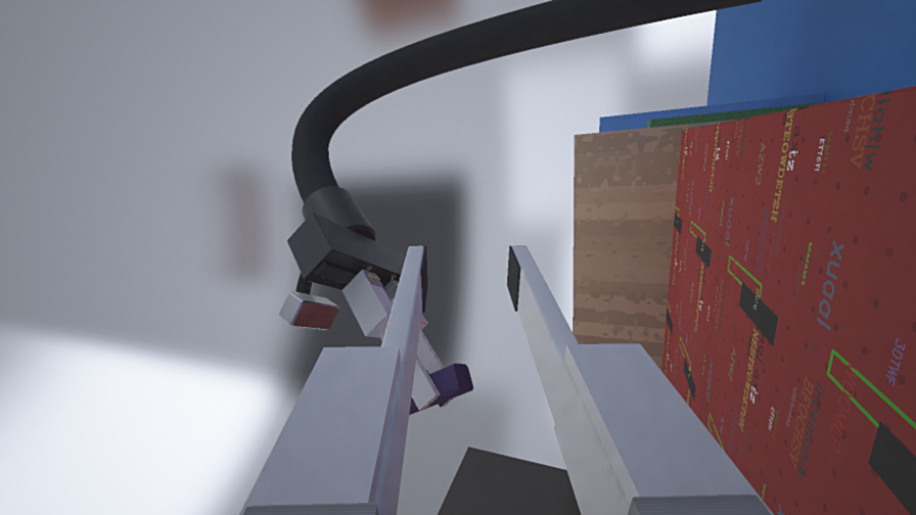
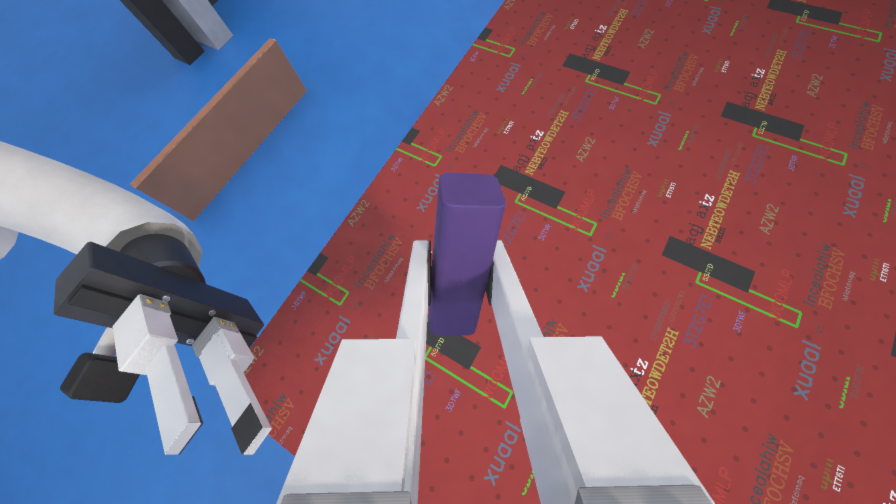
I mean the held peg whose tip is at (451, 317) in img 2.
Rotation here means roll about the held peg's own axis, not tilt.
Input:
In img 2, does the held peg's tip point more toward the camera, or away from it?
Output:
Away
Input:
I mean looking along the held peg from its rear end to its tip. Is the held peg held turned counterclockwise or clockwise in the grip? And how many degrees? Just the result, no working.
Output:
Counterclockwise, 3 degrees
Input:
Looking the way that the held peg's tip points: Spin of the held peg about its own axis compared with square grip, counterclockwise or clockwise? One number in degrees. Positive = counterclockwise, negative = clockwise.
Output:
3
